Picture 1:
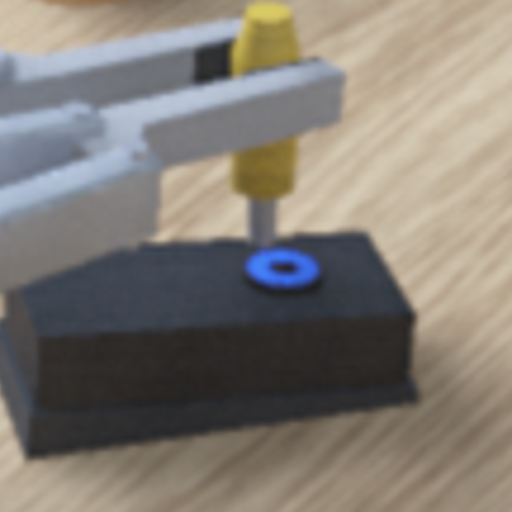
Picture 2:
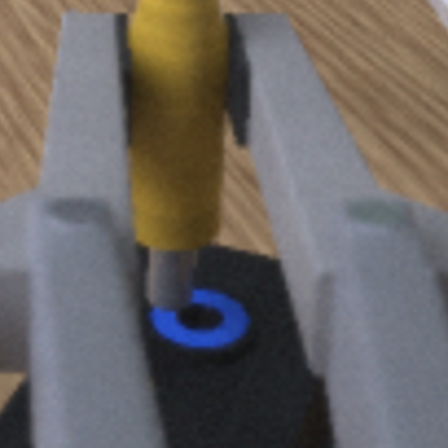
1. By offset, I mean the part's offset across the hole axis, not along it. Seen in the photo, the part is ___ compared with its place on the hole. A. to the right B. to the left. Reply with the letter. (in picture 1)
B

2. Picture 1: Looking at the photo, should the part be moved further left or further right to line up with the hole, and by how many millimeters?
Further right, 4.1 mm

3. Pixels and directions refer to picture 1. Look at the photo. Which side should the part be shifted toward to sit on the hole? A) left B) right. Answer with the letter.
B

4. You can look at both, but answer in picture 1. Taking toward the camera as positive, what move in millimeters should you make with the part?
1.7 mm

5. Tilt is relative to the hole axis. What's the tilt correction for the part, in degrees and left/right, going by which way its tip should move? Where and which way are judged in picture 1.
2° left
